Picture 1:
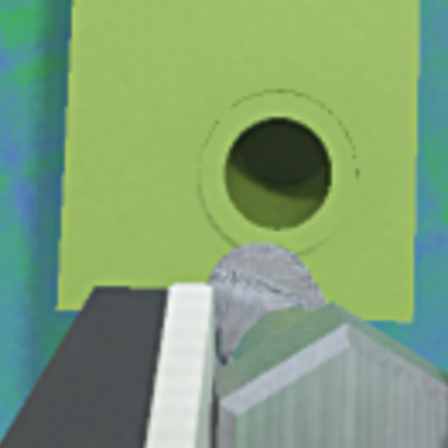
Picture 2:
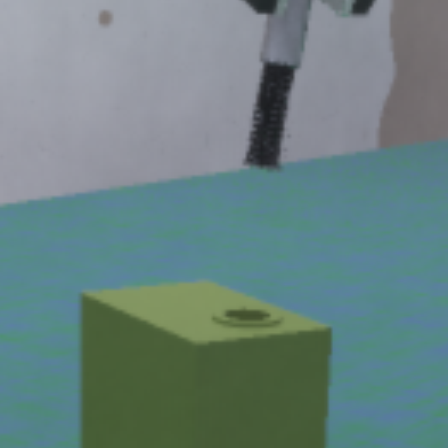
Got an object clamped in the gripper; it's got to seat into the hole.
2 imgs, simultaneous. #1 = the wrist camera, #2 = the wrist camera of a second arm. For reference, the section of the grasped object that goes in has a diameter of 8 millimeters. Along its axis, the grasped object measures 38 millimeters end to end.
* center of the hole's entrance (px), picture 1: (278, 173)
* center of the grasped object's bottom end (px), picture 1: (257, 298)
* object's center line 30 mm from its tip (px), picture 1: (320, 432)
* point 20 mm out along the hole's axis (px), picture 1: (269, 215)
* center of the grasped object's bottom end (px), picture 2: (262, 168)
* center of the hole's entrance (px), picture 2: (246, 314)
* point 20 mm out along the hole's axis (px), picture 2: (250, 211)
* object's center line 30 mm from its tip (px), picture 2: (290, 1)
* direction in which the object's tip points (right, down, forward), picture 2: [-0.18, 0.95, 0.26]
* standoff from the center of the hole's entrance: 29 mm
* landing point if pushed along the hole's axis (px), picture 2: (256, 319)
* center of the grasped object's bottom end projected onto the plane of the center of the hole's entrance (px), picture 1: (272, 221)
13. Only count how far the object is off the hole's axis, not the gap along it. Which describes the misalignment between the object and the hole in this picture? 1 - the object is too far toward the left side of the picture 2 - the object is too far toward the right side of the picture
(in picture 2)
2
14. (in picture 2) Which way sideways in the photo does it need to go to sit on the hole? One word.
left
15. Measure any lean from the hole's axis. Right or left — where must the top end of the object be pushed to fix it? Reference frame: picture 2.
It must be pushed to the left.
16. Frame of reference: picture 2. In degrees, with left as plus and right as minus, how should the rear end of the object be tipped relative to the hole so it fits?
+7.5°
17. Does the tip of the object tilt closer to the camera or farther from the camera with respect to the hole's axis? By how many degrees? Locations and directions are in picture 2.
closer, 4.9°
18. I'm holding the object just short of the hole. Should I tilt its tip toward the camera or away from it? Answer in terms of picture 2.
Away from the camera.
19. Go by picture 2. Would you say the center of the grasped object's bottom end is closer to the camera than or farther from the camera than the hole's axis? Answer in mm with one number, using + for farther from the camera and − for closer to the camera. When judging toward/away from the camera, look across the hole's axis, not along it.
-4
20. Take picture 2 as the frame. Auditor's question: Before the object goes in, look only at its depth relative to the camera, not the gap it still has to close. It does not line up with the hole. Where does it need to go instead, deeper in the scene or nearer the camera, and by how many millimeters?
Deeper in the scene, 4 mm
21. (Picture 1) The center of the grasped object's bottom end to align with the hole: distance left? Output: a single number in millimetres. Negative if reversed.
0
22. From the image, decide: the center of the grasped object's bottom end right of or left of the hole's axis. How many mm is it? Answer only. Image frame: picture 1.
0 mm
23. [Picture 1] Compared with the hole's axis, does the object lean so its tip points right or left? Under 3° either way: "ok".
left
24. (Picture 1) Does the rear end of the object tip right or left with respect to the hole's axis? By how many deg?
right, 9.0°
